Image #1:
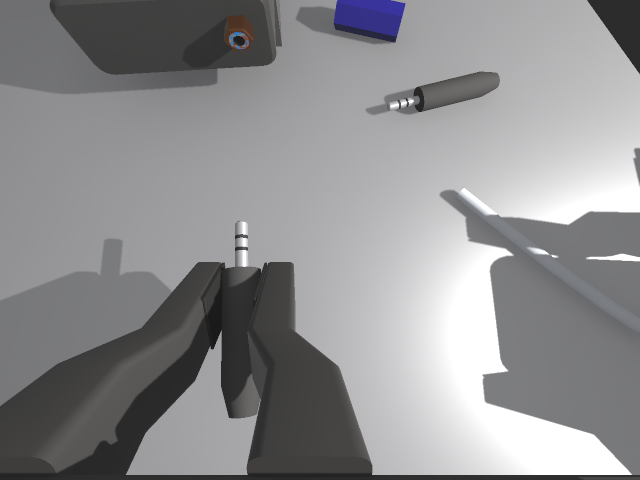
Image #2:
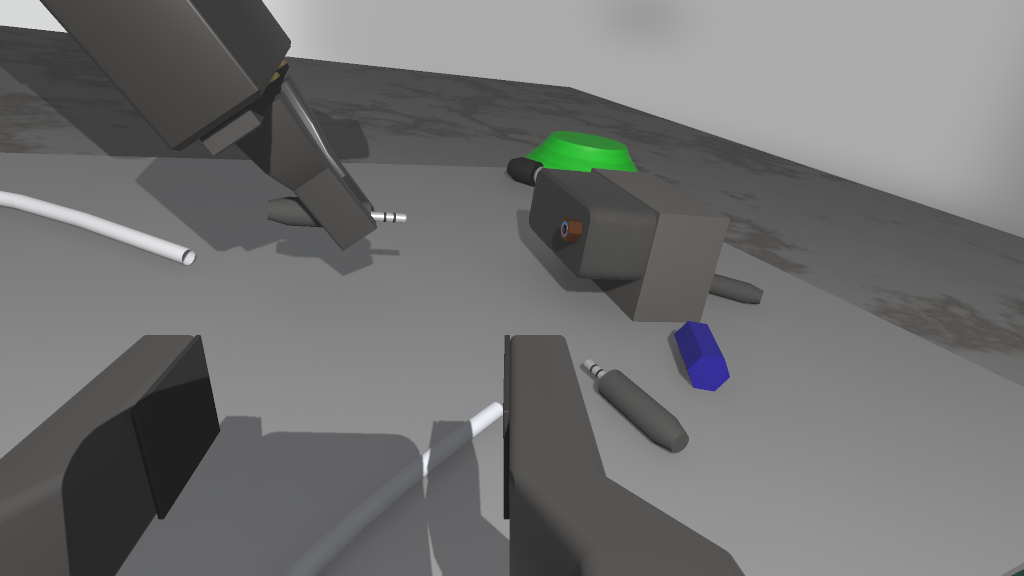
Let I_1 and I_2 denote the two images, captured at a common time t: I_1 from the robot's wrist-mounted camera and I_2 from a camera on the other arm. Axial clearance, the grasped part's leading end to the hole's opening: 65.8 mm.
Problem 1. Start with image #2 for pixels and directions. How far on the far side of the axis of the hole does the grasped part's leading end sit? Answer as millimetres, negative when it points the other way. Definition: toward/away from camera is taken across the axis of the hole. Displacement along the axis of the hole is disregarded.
-0.5
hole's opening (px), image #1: (239, 40)
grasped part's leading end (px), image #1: (241, 222)
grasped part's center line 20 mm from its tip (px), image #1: (242, 292)
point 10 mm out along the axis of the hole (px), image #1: (239, 64)
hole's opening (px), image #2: (564, 229)
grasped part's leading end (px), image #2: (406, 218)
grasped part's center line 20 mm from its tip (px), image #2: (352, 215)
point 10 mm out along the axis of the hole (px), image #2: (541, 227)
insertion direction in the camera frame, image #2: [0.94, 0.03, 0.33]
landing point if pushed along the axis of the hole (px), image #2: (565, 228)
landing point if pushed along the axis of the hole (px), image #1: (239, 39)

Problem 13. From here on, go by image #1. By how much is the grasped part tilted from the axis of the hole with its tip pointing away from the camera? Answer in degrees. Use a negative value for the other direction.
0

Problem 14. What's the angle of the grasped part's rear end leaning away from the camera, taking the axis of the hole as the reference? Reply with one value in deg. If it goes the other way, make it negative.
0
